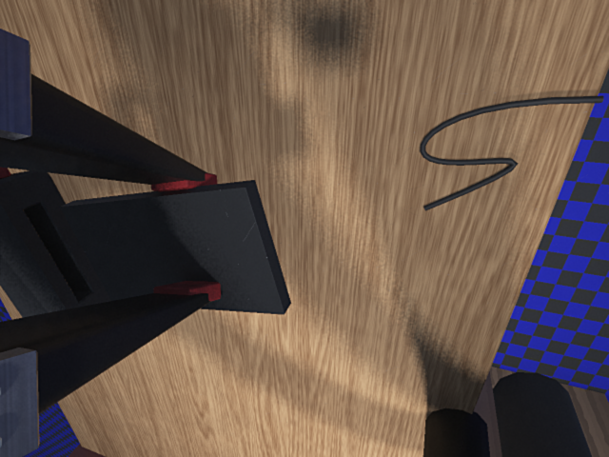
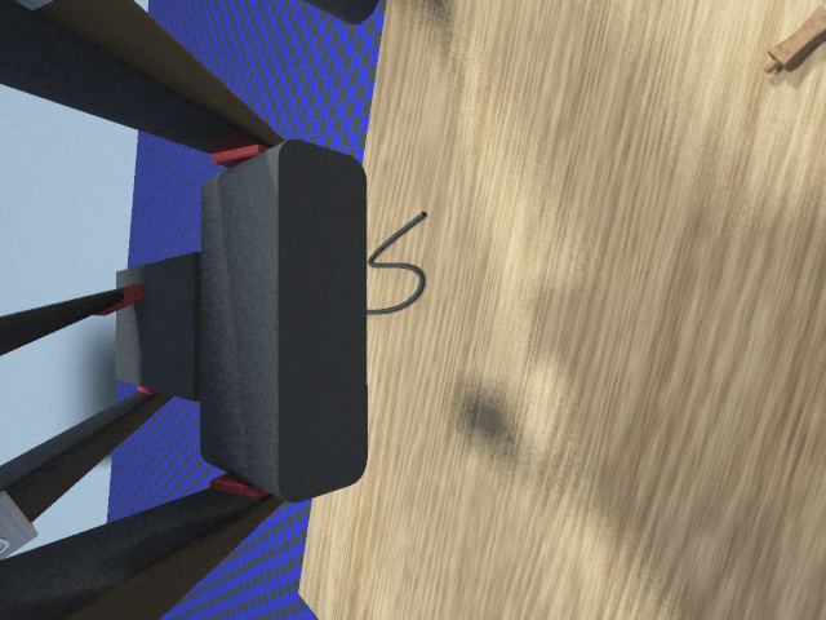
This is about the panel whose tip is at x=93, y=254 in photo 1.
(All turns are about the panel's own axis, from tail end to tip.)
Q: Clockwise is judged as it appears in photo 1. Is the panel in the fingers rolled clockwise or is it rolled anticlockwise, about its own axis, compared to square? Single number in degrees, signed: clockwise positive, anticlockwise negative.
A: -27
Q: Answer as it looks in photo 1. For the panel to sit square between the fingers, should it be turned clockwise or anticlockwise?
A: clockwise
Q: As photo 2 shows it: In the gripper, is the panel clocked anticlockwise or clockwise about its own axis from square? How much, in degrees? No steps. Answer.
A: 27° clockwise
